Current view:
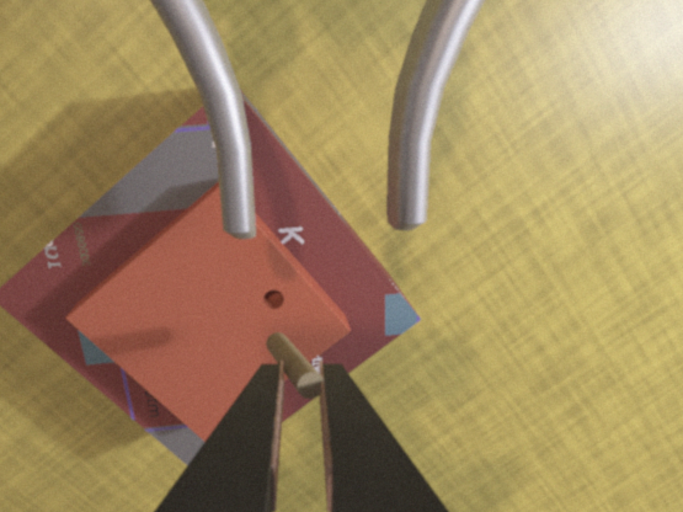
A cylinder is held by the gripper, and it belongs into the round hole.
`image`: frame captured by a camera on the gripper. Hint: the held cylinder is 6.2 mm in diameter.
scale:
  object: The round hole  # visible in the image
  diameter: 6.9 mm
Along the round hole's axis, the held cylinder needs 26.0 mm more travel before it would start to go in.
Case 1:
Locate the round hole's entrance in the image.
[273, 299]
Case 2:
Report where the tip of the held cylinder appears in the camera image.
[276, 343]
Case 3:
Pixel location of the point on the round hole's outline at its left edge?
[263, 300]
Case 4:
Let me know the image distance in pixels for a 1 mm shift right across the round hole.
3.1
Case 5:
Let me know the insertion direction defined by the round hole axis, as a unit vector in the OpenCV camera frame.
[-0.08, -0.35, 0.93]
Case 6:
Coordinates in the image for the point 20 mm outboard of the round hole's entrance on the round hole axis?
[275, 326]
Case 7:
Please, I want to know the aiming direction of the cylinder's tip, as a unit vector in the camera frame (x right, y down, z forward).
[-0.26, -0.15, 0.95]
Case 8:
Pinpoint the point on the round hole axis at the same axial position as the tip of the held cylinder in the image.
[276, 335]
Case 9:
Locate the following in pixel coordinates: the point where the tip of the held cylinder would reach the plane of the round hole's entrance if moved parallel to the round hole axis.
[273, 306]
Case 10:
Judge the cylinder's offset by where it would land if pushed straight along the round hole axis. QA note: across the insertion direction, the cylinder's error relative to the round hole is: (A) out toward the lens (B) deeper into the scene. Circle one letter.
B
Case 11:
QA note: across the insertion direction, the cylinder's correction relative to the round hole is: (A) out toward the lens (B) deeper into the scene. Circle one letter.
A
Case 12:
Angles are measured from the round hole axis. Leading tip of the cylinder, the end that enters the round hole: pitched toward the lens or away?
Away
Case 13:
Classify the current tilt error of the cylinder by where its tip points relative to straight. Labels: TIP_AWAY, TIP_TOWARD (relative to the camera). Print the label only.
TIP_AWAY
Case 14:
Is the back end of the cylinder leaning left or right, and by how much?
Right, 11°
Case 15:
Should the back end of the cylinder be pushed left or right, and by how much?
Left, 11°
